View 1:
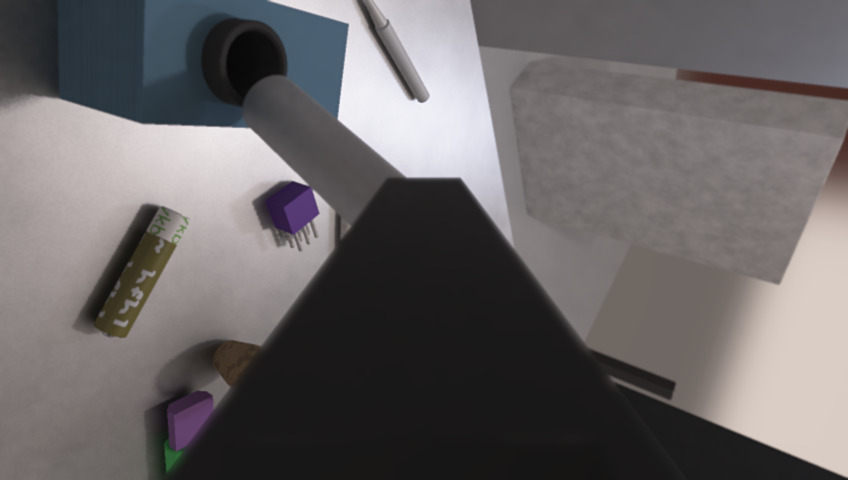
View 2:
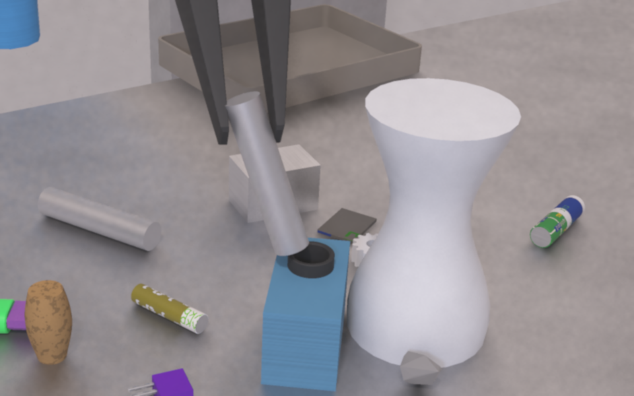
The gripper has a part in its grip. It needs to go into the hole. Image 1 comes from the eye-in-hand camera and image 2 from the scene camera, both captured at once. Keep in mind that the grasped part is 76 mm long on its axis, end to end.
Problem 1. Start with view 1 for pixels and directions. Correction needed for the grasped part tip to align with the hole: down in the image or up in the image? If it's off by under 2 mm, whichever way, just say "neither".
up
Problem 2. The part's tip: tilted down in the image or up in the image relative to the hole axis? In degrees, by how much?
up, 20°
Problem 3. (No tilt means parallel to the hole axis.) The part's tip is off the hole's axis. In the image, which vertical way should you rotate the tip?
Down
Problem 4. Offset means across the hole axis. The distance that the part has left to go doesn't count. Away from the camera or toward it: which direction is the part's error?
Away from the camera.
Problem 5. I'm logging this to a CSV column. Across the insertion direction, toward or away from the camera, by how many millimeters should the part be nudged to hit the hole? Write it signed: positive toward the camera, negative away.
3
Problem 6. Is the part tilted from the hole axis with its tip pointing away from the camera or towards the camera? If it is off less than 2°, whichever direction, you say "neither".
away
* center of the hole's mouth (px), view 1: [256, 66]
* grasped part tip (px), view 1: [271, 104]
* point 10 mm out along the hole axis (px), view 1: [282, 70]
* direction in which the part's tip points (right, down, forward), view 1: [-0.66, -0.60, 0.45]
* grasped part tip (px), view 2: [291, 246]
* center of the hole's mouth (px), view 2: [311, 252]
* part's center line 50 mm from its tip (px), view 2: [259, 151]
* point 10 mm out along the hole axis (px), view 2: [312, 235]
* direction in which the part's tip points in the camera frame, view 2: [0.29, 0.89, 0.36]
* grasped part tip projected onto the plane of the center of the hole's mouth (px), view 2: [291, 254]
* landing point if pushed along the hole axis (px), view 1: [261, 102]
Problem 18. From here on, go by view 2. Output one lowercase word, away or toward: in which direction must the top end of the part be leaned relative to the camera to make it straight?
toward
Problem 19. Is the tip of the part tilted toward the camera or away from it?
toward
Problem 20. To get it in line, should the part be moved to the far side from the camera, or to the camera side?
To the far side from the camera, 2 mm.
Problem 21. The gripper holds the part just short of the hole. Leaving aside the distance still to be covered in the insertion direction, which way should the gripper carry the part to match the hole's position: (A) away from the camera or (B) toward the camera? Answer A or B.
A
